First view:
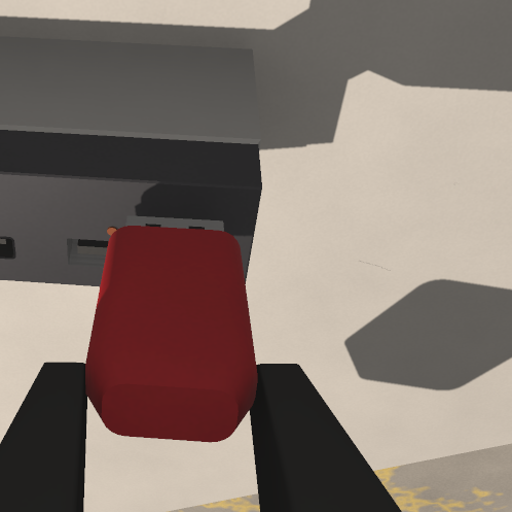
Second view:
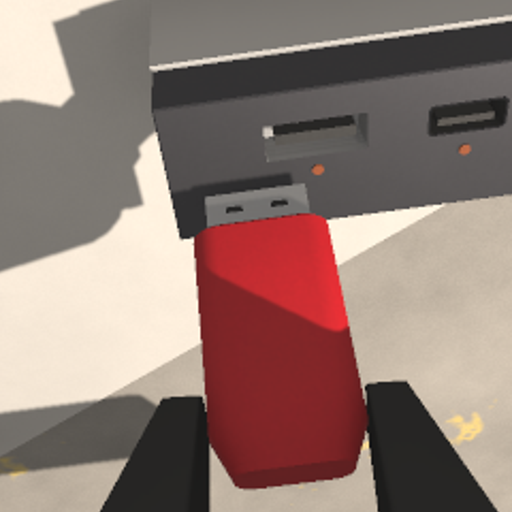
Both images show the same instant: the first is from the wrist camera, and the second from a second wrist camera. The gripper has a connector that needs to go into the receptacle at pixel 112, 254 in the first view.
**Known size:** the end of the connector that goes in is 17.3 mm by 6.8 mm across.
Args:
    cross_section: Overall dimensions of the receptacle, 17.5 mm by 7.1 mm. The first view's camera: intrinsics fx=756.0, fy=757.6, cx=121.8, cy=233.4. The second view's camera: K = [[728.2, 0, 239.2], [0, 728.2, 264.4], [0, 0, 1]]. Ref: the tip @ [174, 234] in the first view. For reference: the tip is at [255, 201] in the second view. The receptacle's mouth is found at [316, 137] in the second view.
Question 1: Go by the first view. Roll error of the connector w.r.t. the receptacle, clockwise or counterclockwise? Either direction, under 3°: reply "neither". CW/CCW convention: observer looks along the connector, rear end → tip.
neither
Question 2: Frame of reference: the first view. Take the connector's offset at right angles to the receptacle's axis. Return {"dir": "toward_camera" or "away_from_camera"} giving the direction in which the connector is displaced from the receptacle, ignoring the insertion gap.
{"dir": "toward_camera"}
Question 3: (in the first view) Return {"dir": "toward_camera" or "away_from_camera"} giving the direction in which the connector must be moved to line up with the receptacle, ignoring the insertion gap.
{"dir": "away_from_camera"}
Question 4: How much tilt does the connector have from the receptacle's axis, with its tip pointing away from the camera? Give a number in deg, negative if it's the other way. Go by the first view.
14
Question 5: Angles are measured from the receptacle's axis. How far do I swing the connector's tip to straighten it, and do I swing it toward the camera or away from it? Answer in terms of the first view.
14°, toward the camera
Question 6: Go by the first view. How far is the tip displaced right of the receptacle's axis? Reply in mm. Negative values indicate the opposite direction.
11.2
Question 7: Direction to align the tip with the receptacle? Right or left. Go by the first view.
Left
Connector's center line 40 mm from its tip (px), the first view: [170, 371]
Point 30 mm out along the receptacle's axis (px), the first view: [95, 380]
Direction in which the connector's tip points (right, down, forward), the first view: [0.07, -0.46, 0.88]
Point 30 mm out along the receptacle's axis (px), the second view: [349, 254]
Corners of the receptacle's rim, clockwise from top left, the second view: [263, 127], [368, 112], [367, 148], [266, 162]
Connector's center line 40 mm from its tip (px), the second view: [286, 417]
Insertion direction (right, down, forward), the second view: [-0.08, -0.67, 0.74]
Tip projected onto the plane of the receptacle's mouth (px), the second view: [254, 190]
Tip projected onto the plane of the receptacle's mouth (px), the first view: [174, 222]
